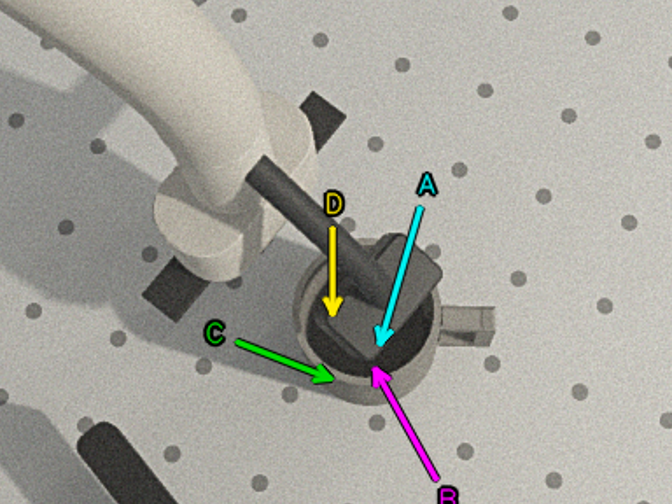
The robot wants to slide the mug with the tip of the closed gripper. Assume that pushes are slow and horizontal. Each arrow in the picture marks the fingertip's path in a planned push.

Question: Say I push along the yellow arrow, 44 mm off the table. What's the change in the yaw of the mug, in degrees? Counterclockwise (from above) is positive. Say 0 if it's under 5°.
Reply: 39

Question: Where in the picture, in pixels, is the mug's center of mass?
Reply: (380, 327)

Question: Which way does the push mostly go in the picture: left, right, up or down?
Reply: down

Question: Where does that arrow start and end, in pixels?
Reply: From (332, 228) to (332, 313)
